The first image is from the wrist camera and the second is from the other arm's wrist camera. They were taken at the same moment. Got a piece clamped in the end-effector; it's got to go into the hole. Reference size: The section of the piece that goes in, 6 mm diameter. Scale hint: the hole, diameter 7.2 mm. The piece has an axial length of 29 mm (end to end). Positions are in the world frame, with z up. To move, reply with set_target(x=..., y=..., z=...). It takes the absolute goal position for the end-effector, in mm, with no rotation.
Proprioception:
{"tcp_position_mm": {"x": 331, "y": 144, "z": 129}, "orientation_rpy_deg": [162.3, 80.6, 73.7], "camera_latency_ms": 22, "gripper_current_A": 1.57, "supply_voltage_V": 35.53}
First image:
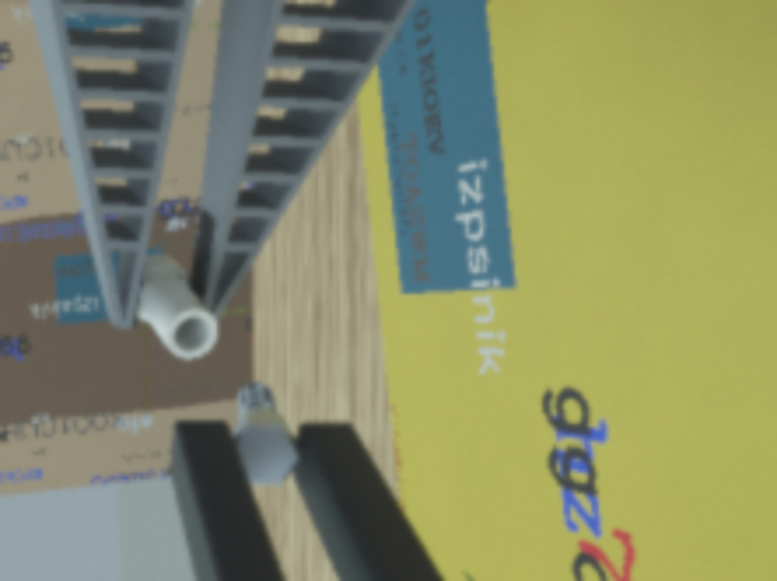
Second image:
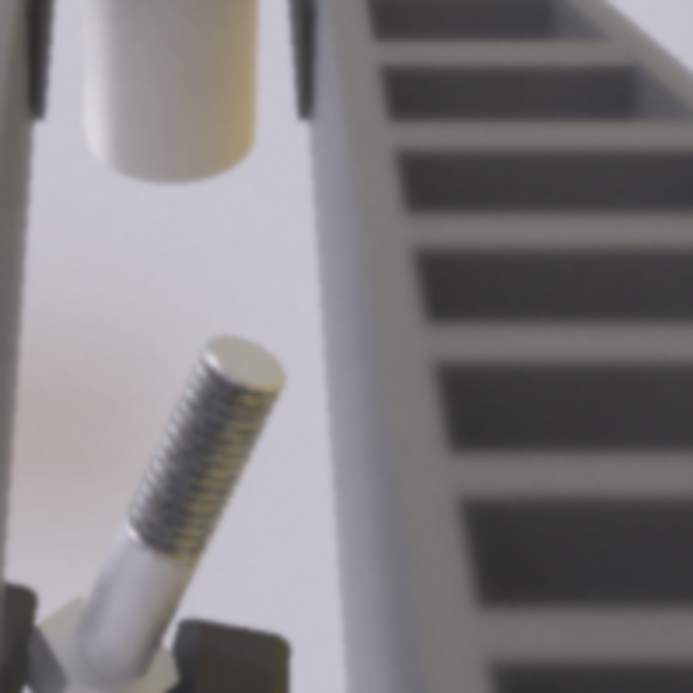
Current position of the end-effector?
{"x": 331, "y": 144, "z": 129}
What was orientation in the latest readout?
[162.3, 80.6, 73.7]
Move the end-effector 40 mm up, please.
set_target(x=331, y=144, z=169)
